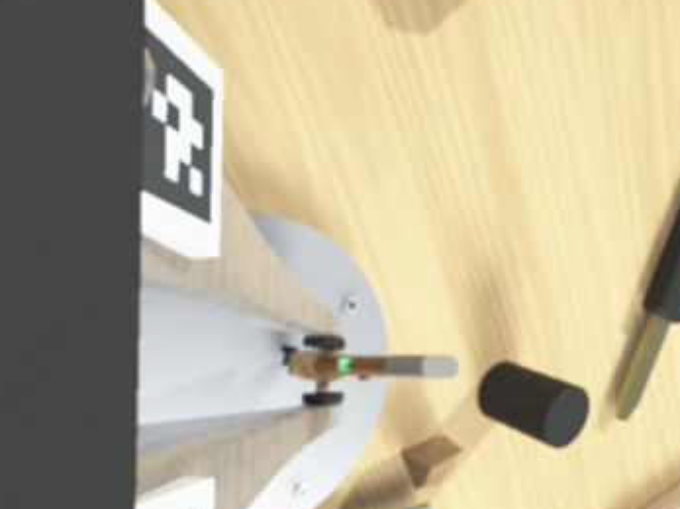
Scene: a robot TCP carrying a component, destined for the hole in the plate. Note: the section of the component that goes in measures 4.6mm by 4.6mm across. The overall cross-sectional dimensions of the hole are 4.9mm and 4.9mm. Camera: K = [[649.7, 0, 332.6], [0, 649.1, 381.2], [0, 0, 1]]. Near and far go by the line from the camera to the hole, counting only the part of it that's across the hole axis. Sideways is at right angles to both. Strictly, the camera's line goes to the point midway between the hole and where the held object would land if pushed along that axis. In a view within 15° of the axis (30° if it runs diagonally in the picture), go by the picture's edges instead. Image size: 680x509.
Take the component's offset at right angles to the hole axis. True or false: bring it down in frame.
False
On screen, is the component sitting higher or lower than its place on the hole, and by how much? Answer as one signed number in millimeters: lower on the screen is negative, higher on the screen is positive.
-1.4 mm
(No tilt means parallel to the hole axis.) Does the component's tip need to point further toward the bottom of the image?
No
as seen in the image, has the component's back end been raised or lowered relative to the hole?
it's been raised.
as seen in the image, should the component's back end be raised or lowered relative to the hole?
it should be lowered.
